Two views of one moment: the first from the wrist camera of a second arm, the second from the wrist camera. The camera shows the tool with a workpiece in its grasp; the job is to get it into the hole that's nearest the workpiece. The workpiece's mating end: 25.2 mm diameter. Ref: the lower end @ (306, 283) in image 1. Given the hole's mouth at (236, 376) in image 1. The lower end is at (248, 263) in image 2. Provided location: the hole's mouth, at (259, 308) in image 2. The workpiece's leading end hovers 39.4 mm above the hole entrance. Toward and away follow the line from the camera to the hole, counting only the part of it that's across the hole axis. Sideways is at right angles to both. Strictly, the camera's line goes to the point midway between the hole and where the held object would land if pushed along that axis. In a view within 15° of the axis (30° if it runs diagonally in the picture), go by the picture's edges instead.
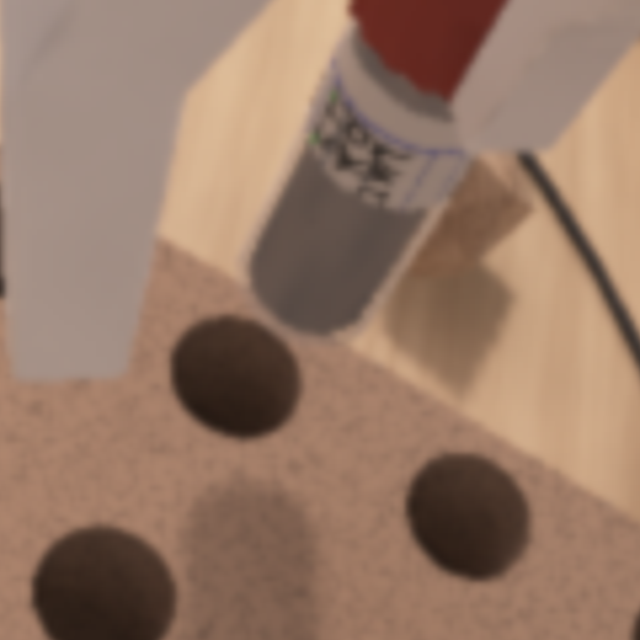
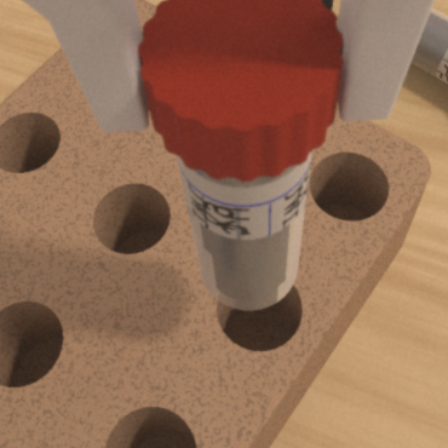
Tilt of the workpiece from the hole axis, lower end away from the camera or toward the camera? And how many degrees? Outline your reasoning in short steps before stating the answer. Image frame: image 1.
If it were straight, the workpiece would be seen about 35° from end-on
It's seen about 35° from end-on
Its upper end leans 35 - 35 = 0°
Answer: 0°

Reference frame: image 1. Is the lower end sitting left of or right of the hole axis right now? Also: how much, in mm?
2.9 mm right

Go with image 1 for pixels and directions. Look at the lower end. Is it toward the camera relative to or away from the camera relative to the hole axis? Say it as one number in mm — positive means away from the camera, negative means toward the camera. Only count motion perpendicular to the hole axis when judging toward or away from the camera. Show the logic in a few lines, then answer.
Image 1: lower end at (306, 283), hole at (236, 376)
Image 2: lower end at (248, 263), hole at (259, 308)
Let g be the gap along the axis, d the offset away from image 1's camera, and s the offset to the right in image 1
s ≈ 2.9 mm
In image 1 it looks 19.3 mm out along the axis: 0.51 g + 0.86 d - 0.01 s = 19.3
In image 2 it looks 11.0 mm out along the axis: 0.32 g - 0.55 d - 0.77 s = 11.0
Solving: g = 39.6 mm, d = -1.0 mm
Answer: -1.0
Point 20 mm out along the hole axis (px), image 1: (264, 325)
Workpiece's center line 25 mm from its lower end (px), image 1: (351, 203)
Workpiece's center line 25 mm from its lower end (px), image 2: (246, 221)
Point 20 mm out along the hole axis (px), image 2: (258, 284)
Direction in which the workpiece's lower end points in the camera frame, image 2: [0.08, 0.55, 0.83]
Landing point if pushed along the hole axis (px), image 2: (250, 313)
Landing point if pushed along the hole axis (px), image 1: (247, 387)

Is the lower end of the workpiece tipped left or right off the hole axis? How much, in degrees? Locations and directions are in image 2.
0°
